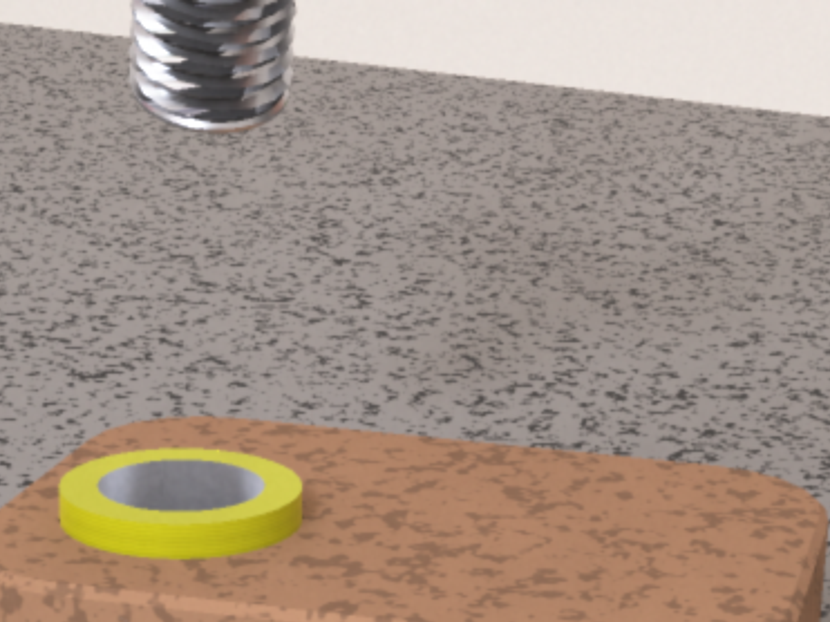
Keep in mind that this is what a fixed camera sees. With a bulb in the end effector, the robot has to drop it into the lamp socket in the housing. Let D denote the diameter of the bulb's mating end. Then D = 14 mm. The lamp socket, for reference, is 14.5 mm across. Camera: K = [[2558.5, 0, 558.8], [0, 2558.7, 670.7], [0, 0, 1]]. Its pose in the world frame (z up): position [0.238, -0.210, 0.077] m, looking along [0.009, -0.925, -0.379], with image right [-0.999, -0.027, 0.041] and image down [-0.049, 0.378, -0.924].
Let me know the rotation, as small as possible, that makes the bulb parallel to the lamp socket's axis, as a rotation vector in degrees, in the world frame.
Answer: [22, 6, 0]

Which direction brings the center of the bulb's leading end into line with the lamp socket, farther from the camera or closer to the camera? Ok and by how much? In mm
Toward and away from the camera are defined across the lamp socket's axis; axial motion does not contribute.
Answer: closer, 8.7 mm

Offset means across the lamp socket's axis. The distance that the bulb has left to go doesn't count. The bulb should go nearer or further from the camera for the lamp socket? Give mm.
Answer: Nearer, 8.7 mm.

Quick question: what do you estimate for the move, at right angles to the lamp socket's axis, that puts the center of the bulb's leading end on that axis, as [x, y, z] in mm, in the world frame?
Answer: [1.5, 9.0, 0.0]

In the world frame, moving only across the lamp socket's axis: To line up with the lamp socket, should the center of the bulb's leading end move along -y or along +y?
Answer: +y

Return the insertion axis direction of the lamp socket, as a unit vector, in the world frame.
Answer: [0.00, 0.00, -1.00]

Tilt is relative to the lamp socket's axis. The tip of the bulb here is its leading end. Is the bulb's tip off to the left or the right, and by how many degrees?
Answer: The left, 3°

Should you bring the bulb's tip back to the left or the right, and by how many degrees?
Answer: The right, 3°

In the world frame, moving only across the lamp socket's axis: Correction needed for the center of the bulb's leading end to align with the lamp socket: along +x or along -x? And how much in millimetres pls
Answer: +x, 1.5 mm

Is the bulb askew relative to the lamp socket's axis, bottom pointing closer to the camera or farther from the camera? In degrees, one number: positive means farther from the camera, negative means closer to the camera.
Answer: 23

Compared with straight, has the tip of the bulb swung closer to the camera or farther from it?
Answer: farther

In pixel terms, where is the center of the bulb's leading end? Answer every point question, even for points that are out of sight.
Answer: [209, 92]

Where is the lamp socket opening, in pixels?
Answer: [181, 484]

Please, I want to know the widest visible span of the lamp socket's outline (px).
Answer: 167 px

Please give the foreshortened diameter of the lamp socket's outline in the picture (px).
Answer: 52 px

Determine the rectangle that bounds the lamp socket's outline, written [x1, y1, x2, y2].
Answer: [97, 459, 264, 511]

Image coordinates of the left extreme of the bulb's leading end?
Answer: [131, 88]

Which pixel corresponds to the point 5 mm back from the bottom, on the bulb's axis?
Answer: [212, 41]

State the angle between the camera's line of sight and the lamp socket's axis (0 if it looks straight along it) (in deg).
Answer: 72 degrees

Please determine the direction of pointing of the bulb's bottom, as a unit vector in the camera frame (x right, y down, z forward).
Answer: [-0.13, 0.71, 0.69]

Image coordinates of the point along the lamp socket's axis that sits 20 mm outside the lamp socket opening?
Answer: [177, 259]

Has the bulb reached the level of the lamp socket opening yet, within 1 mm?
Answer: no

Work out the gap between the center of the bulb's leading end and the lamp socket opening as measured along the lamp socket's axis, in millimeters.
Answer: 32.6 mm

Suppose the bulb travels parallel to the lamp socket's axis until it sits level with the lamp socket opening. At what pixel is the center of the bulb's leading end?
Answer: [213, 454]
